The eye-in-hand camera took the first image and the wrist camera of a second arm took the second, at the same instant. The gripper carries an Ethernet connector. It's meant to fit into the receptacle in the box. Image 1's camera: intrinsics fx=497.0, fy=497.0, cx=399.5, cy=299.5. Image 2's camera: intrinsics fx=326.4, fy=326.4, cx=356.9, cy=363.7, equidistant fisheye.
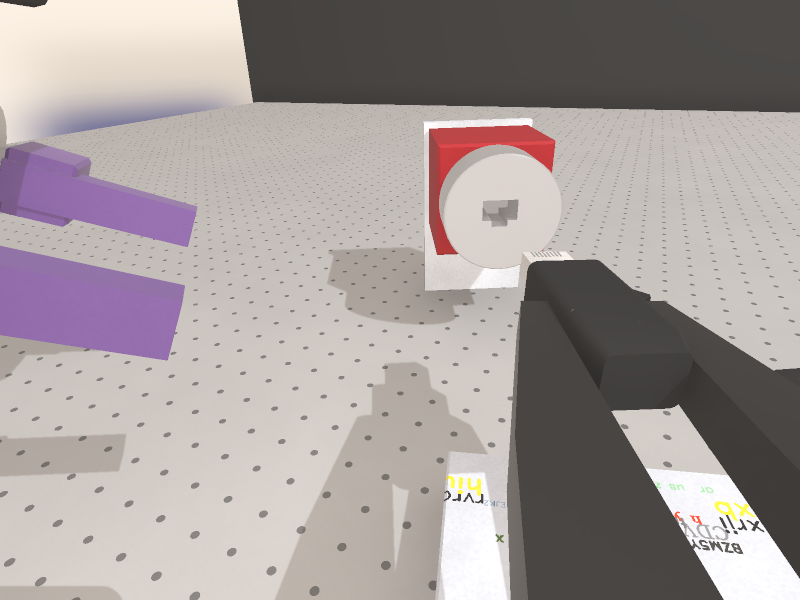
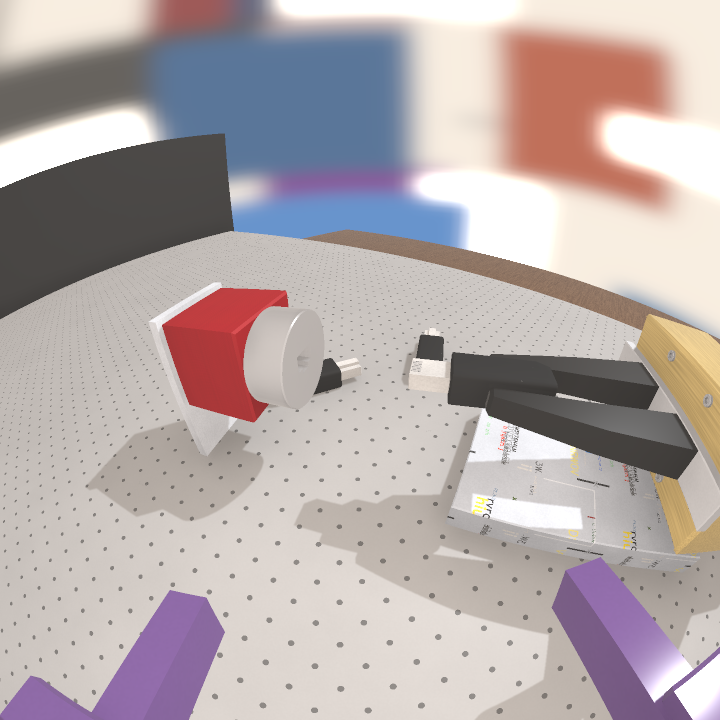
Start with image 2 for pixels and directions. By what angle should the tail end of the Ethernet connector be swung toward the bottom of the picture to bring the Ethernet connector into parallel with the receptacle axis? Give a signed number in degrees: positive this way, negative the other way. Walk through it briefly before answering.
Tip at [410, 373]
50 mm back along its center line: [538, 386]
If it were straight, that would be at [538, 391]
The difference has a component of 4.7 px toward the top of the picture
At about 2.66 px/mm, that's 4.7 / 2.66 = 1.8 mm
Its tail end leans asin(1.8 / 50) = 2° that way, so its tip points toward the bottom of the picture
=> 2
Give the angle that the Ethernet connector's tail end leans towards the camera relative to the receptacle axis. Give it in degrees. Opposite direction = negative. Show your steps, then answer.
If it were straight, the Ethernet connector would be seen about 85° from end-on
It's seen about 86° from end-on
Its tail end leans 86 - 85 = 1° further from the camera, so its tip points nearer to the camera
=> -1
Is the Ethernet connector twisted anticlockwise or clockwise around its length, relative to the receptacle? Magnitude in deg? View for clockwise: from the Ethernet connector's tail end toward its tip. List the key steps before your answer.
Across its tip, its midline runs from [409, 382] to [411, 363]
Matched to the receptacle, that would run from [409, 382] to [410, 363]
So it's rolled about 2° clockwise
=> clockwise, 2 degrees
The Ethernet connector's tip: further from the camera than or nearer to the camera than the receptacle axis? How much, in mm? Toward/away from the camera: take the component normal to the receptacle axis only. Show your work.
Image 2: tip at [410, 373], receptacle at [304, 357]
Image 1: tip at [542, 263], receptacle at [500, 210]
Let g be the gap along the axis, d the offset away from image 2's camera, and s the offset downward in image 2
s ≈ -0.1 mm
In image 2 it looks 39.8 mm out along the axis: 0.91 g + 0.41 d = 39.8
In image 1 it looks 18.0 mm out along the axis: 0.36 g + 0.88 d + 0.32 s = 18.0
Solving: g = 42.3 mm, d = 3.2 mm
=> further, 3.2 mm
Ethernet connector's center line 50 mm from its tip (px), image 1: [630, 366]
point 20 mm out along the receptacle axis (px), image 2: [351, 364]
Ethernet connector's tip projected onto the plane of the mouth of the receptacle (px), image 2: [307, 358]
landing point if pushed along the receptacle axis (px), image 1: [507, 214]
